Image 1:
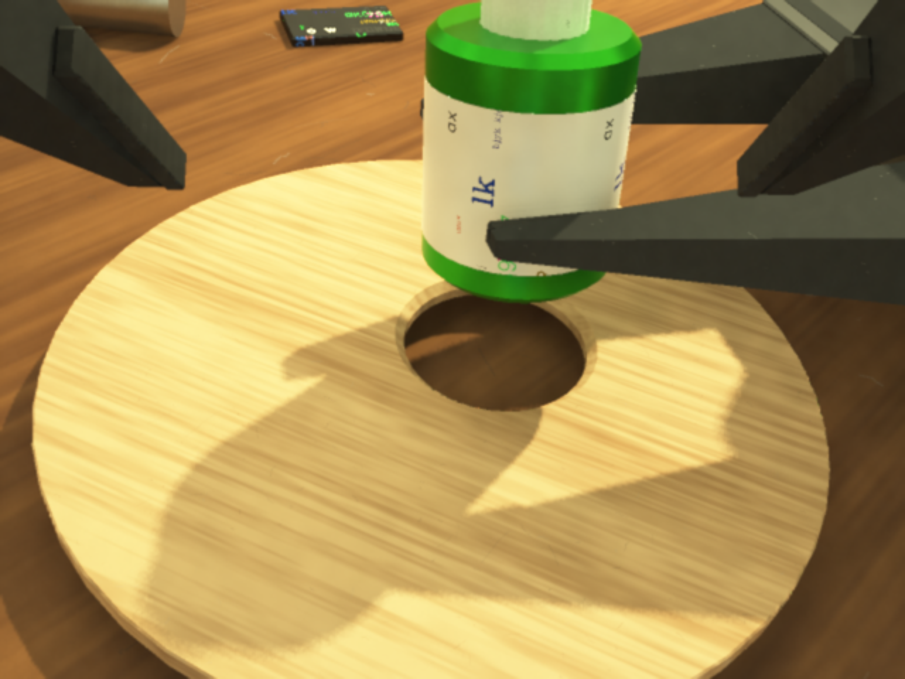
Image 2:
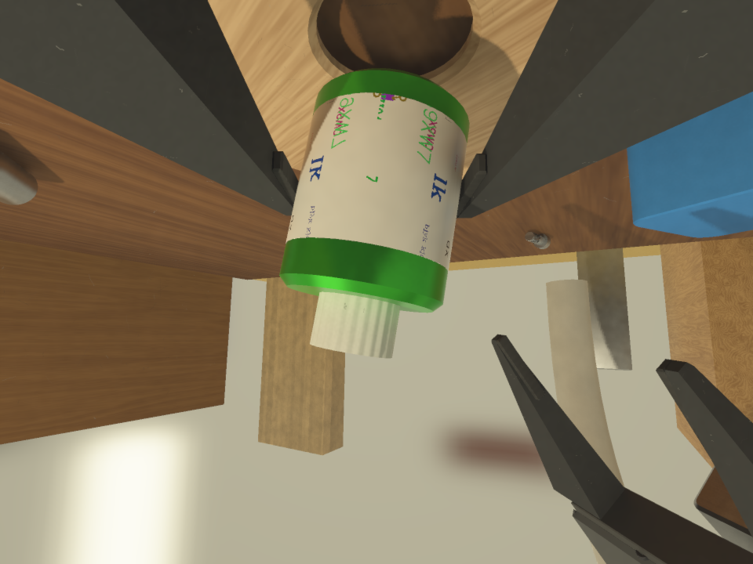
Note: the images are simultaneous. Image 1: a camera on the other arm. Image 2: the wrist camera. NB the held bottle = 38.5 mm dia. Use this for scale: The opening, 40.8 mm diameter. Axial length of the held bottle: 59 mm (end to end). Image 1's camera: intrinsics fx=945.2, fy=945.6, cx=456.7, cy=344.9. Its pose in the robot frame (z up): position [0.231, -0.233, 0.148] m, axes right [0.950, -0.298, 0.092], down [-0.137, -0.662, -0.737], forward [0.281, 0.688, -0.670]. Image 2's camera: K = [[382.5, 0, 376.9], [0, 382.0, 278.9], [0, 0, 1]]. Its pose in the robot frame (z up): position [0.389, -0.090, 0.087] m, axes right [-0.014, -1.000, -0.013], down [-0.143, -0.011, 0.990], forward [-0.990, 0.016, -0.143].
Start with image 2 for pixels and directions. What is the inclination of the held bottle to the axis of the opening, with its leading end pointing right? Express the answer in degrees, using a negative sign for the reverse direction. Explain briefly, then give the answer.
Leading end at (393, 115)
50 mm back along its center line: (358, 311)
If it were straight, that would be at (391, 314)
The difference has a component of 33.4 px left
At about 4.26 px/mm, that's 33.4 / 4.26 = 7.8 mm
Its rear end leans asin(7.8 / 50) = 9° that way, so its leading end points right
Final answer: 9
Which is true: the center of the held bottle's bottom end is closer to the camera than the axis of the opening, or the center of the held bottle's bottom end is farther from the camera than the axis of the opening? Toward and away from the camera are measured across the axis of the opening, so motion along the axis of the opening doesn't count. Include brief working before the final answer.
Image 2: leading end at (393, 115), opening at (393, 43)
Image 1: leading end at (515, 259), opening at (496, 337)
Let g be the gap along the axis, d the offset away from image 2's camera, and s the offset to the right in image 2
s ≈ -0.1 mm
In image 2 it looks 15.5 mm out along the axis: 0.77 g + 0.64 d = 15.5
In image 1 it looks 16.4 mm out along the axis: 0.75 g - 0.3 d - 0.59 s = 16.4
Solving: g = 21.2 mm, d = -1.3 mm
Final answer: closer
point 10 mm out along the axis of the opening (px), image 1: (502, 302)
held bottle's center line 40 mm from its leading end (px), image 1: (530, 65)
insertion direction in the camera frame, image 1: [-0.09, 0.74, 0.67]
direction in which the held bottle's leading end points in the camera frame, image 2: [0.17, -0.98, 0.13]
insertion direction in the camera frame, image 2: [0.01, -0.99, 0.14]
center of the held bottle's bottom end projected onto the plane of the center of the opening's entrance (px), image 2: (393, 39)
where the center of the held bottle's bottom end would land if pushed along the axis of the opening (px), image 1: (502, 336)
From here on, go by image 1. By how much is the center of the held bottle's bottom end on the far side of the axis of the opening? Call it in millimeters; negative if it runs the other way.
0.7
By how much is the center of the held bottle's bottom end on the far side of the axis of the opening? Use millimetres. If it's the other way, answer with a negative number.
0.7
